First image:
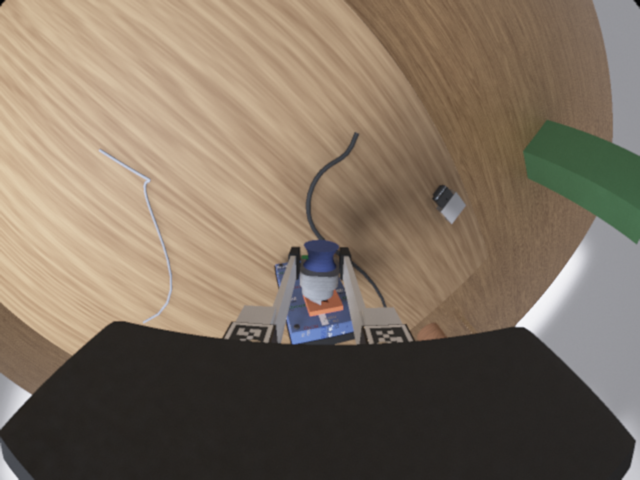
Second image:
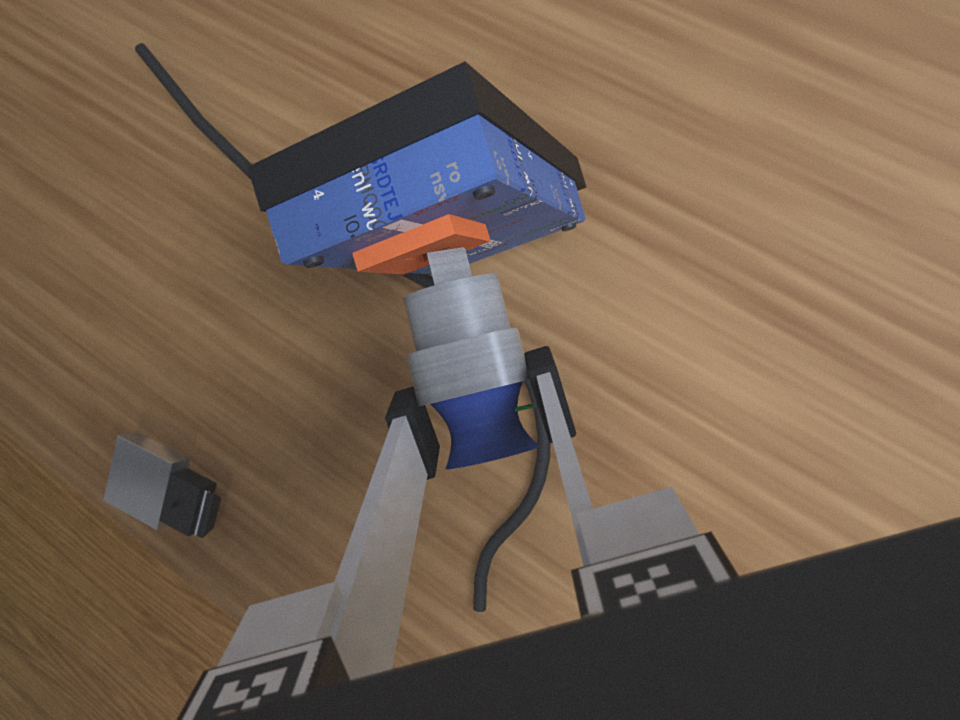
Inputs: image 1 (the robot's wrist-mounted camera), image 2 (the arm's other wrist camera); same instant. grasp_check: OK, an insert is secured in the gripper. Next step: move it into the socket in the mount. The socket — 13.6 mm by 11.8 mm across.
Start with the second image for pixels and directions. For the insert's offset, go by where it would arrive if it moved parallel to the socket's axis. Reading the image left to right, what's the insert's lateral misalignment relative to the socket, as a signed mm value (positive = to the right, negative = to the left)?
+4.1 mm
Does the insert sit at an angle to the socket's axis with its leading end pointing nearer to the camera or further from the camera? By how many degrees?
1.0 deg further
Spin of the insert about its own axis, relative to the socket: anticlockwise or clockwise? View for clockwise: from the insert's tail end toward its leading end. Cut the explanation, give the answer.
clockwise
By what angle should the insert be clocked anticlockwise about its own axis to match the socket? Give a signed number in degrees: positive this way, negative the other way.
15.8
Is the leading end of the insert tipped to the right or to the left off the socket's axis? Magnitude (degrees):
3.0 deg right
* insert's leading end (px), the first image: (317, 300)
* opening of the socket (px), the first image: (322, 298)
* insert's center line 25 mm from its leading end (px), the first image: (318, 278)
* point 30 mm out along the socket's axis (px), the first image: (323, 271)
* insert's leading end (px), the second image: (441, 253)
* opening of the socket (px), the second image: (426, 255)
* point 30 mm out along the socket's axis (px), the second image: (458, 361)
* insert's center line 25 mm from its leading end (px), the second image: (464, 344)
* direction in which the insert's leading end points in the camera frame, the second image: [-0.24, -0.97, 0.04]
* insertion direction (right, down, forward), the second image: [-0.29, -0.96, 0.02]
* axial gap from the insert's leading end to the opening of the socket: 1.2 mm
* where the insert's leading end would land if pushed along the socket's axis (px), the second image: (440, 248)
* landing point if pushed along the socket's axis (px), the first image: (317, 301)
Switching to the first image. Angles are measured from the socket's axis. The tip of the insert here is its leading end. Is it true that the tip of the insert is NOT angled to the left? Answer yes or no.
no
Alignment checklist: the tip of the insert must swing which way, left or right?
right
